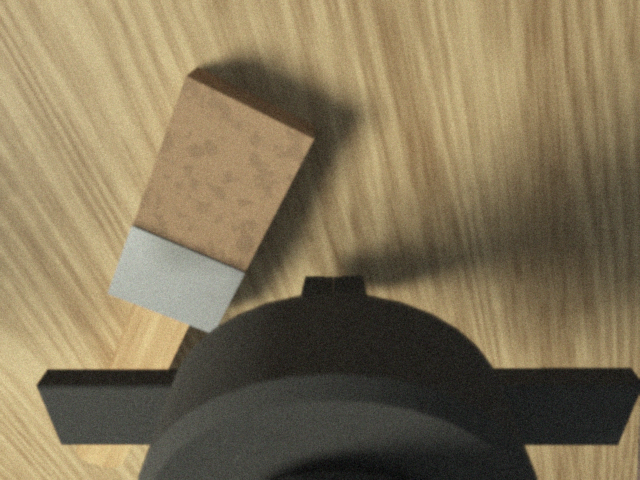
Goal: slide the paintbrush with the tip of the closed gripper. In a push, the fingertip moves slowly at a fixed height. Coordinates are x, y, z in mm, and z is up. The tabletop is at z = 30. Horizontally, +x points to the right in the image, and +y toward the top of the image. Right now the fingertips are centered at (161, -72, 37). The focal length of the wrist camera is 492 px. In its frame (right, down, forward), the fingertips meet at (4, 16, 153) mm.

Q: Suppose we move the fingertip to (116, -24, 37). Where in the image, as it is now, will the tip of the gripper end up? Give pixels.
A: (165, 140)

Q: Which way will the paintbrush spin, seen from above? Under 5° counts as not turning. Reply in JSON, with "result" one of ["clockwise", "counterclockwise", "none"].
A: {"result": "counterclockwise"}

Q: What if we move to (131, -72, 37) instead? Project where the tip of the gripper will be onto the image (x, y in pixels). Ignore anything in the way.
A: (237, 291)

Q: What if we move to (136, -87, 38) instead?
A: (255, 331)
